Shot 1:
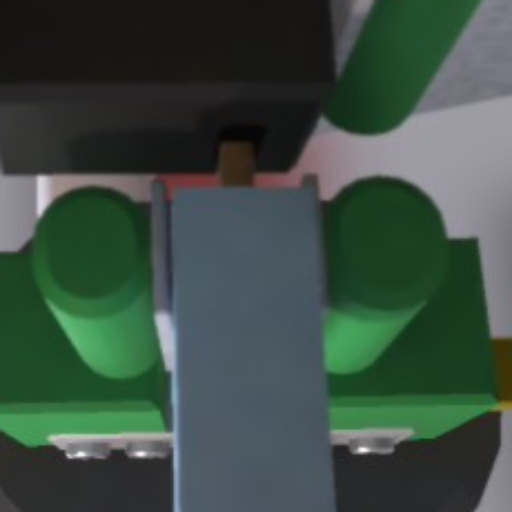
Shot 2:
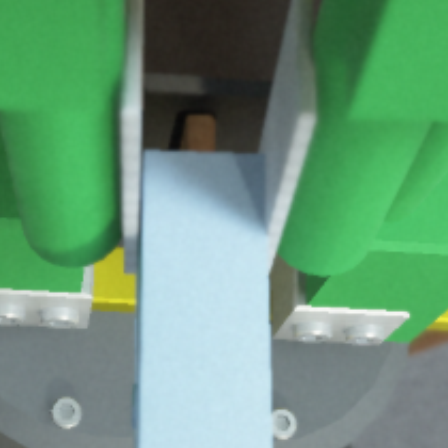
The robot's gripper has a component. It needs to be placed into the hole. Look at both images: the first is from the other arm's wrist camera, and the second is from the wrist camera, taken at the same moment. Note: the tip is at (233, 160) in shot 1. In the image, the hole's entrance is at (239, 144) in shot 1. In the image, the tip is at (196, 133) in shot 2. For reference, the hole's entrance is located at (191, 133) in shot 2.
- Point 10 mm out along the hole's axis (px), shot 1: (245, 260)
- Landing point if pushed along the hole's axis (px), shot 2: (196, 125)
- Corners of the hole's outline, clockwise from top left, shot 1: (221, 124), (269, 124), (255, 162), (210, 163)
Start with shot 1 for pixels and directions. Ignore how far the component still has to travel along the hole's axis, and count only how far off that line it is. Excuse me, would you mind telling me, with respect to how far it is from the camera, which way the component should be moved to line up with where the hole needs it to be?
Nearer the camera
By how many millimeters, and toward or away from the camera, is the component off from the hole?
1.7 mm away from the camera.
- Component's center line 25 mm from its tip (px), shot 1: (246, 463)
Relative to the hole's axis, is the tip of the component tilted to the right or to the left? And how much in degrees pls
Right, 1 deg
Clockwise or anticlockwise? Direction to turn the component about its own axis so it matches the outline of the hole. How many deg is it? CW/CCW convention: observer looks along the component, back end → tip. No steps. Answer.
Clockwise, 3 deg
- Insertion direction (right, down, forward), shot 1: [0.00, -0.92, 0.38]
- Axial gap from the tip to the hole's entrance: 0.8 mm
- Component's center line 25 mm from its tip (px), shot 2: (197, 386)
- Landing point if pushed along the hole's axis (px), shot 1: (233, 151)
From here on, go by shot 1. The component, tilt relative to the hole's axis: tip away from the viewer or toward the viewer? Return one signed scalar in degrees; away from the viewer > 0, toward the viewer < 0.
3
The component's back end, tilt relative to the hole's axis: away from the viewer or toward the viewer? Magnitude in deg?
Toward, 3 deg
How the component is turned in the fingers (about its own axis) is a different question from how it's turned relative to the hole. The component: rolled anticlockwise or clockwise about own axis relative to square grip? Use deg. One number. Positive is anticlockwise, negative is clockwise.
-2
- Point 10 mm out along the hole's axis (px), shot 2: (190, 226)
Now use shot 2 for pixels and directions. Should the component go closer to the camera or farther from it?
Farther
